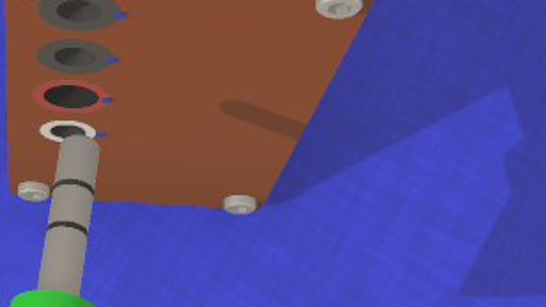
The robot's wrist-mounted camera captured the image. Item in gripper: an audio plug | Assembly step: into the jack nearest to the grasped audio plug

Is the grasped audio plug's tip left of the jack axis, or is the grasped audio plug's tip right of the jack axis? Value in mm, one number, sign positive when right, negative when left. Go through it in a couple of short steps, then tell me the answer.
Tip at (81, 142), jack at (74, 57)
Gap along the axis ≈ 17.2 mm
Pushed straight in, it lands at (86, 46)
Its miss has a component of 10.7 px right
Scale that way ≈ 5.97 px/mm
Offset = 10.7 / 5.97 = 1.8 mm
Final answer: 1.8
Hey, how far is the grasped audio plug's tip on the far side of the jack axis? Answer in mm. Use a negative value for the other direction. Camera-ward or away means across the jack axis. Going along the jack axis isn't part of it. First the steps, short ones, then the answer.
Tip at (81, 142), jack at (74, 57)
Gap along the axis ≈ 17.2 mm
Pushed straight in, it lands at (86, 46)
Its miss has a component of 11.2 px toward the camera
Scale that way ≈ 2.69 px/mm
Offset = 11.2 / 2.69 = 4.2 mm
Final answer: -4.2
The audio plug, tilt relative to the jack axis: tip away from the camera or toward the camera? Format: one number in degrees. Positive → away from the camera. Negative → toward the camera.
11
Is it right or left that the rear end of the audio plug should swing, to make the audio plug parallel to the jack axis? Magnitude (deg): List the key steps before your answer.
Tip at (81, 142)
20 mm back along its center line: (64, 251)
If it were straight, that would be at (74, 261)
The difference has a component of 10.7 px left
At about 6.54 px/mm, that's 10.7 / 6.54 = 1.6 mm
Its rear end leans asin(1.6 / 20) = 5° that way, so its tip points right
Final answer: Right, 5°
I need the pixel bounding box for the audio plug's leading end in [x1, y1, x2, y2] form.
[67, 134, 94, 149]
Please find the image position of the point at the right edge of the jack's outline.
(95, 58)
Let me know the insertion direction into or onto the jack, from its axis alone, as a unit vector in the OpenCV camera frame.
[0.05, -0.92, 0.39]
